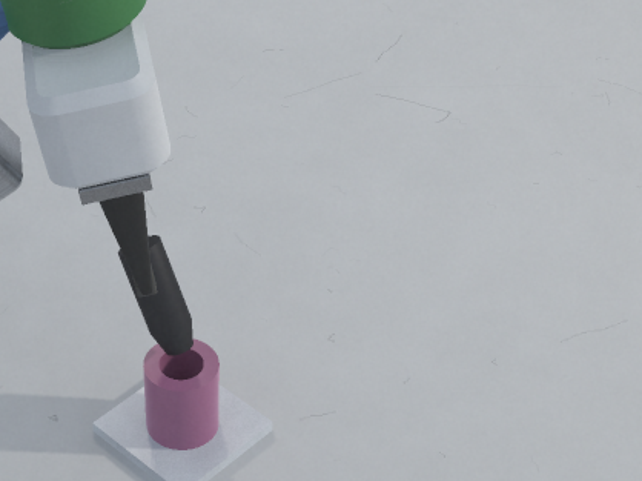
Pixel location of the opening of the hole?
[181, 363]
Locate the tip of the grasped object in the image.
[179, 348]
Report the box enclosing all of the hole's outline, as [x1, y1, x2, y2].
[158, 348, 203, 379]
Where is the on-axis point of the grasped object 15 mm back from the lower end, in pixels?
[166, 315]
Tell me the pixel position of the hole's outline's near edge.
[181, 380]
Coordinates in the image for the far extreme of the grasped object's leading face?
[181, 342]
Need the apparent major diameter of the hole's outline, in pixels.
45
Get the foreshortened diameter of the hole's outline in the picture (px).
32
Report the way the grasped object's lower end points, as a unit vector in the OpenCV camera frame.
[0.34, 0.88, 0.33]
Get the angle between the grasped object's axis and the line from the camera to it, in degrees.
69
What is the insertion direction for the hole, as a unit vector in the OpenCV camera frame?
[0.02, 0.74, 0.67]
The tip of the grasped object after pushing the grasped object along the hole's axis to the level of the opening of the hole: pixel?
[180, 361]
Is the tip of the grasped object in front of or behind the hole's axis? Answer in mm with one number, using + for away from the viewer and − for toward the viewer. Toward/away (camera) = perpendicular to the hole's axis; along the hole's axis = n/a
1
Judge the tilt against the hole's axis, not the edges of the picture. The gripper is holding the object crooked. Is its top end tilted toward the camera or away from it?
away
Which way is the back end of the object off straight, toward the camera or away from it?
Away from the camera, by 22°.
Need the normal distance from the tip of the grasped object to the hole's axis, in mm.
1
